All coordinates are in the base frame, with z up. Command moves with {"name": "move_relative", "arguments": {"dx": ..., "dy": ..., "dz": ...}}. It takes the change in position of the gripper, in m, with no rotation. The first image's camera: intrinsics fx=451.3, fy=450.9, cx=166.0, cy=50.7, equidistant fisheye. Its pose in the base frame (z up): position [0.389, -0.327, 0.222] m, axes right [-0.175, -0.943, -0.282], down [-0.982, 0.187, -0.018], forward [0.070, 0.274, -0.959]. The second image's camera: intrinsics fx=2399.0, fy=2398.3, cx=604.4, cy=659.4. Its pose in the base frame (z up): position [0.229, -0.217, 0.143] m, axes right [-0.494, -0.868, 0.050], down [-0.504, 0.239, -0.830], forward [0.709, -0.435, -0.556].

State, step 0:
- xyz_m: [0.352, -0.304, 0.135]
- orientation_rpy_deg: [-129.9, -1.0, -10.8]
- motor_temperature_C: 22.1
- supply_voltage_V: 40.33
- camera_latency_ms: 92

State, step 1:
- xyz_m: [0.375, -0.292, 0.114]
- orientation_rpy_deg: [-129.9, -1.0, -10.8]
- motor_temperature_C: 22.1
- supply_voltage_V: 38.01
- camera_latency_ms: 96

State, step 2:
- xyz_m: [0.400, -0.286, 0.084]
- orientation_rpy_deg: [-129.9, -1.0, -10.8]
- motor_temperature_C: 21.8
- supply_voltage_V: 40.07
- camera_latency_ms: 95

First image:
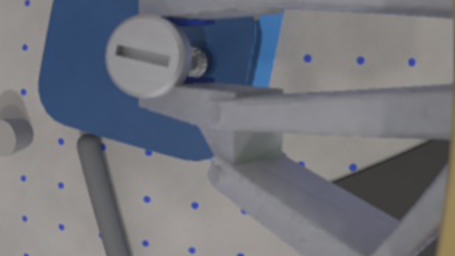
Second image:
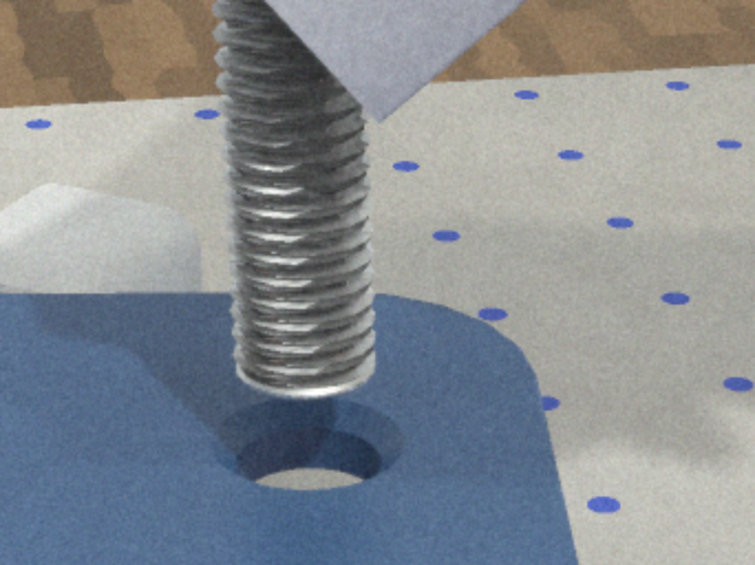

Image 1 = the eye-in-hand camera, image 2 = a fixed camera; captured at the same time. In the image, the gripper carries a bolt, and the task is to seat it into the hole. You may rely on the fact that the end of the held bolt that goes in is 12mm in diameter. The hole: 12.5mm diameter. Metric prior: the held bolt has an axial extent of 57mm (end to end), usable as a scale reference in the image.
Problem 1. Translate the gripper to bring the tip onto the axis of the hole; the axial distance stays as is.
{"name": "move_relative", "arguments": {"dx": 0.001, "dy": 0.000, "dz": 0.000}}
